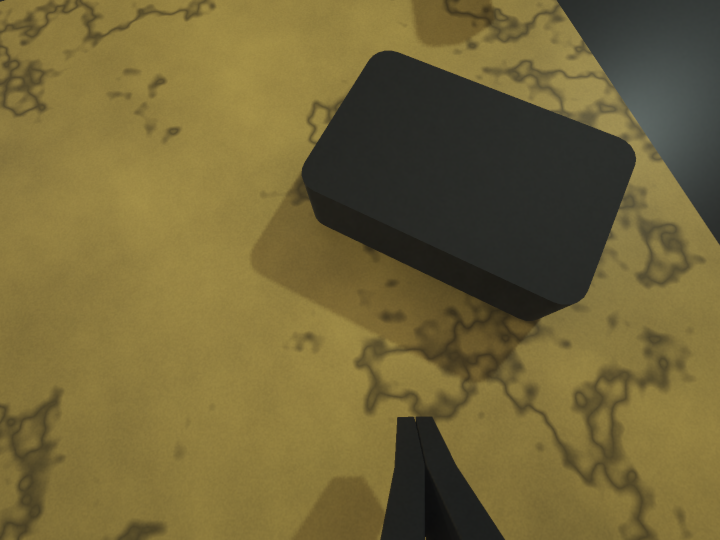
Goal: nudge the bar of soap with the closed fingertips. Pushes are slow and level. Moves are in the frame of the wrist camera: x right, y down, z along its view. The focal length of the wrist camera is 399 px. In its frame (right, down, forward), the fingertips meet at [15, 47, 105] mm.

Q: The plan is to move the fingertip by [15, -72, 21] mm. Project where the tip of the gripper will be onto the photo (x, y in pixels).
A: [453, 191]

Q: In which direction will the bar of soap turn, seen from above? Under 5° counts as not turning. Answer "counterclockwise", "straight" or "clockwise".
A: straight
